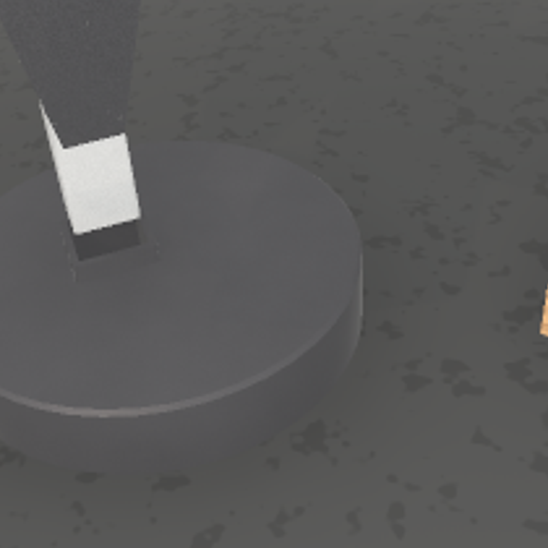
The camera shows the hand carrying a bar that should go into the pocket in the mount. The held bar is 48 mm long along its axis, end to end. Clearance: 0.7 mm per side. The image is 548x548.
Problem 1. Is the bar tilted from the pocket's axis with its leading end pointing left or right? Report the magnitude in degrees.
0.0°
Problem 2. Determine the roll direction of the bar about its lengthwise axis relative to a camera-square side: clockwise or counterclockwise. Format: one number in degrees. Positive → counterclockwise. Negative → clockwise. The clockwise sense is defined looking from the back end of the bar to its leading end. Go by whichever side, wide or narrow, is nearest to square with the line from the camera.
+4.6
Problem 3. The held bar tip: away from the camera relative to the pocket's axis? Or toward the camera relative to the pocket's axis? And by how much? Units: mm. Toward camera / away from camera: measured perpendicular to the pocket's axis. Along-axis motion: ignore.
0.0 mm
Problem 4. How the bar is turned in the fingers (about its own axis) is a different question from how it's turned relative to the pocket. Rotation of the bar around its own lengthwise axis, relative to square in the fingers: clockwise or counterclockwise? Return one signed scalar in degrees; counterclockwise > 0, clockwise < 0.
0.0
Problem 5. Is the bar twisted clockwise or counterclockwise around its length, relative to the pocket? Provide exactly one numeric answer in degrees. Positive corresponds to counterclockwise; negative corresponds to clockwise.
0.0
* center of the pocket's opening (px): (106, 232)
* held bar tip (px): (101, 207)
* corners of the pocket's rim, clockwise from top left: (66, 222), (132, 205), (148, 242), (78, 261)
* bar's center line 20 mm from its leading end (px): (89, 150)
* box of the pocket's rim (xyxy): [66, 205, 148, 261]
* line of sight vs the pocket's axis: 54.8°
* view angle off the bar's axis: 56.4°
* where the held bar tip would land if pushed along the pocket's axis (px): (106, 232)
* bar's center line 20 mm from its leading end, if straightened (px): (89, 150)
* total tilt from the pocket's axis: 0.0°
